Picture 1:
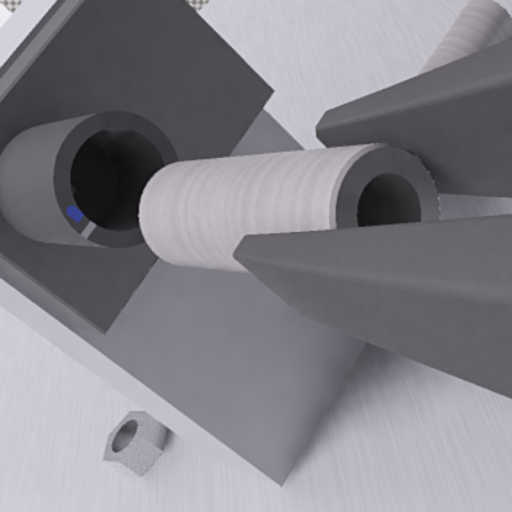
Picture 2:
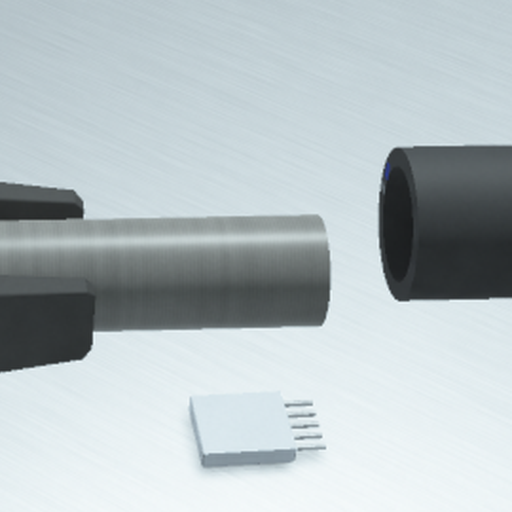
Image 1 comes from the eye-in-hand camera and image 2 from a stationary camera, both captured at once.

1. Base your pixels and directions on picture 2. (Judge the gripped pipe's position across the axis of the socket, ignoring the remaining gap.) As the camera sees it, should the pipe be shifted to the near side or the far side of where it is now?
the near side
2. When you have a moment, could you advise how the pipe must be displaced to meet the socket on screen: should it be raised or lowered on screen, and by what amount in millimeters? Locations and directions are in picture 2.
Raised, 7.8 mm
